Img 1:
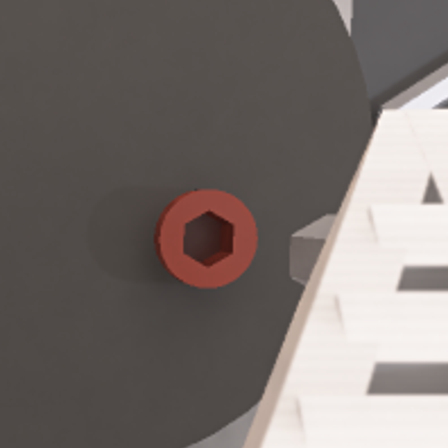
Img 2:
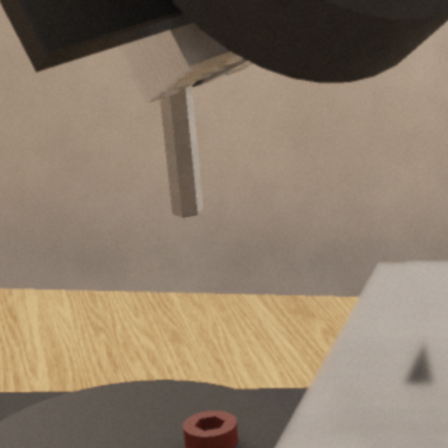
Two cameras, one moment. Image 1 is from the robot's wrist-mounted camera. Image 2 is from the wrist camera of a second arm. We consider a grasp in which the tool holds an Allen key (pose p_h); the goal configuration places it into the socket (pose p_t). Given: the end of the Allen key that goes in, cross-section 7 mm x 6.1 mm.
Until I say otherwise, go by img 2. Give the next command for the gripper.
It's lined up and straight, so slide it straight in.
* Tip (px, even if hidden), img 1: (323, 255)
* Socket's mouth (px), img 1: (208, 239)
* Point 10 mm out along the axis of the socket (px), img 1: (223, 241)
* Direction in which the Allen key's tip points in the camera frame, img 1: [0.00, -0.11, 0.99]
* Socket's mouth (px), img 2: (209, 423)
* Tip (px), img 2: (188, 212)
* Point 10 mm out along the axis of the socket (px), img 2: (205, 386)
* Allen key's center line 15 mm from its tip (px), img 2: (181, 145)
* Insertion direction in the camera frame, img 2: [0.12, 0.84, 0.54]
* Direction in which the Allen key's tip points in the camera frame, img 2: [0.12, 0.84, 0.54]
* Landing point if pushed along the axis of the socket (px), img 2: (209, 423)
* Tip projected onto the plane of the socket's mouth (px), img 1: (209, 237)
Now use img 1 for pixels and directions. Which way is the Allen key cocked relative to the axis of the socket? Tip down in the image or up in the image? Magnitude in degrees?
0°
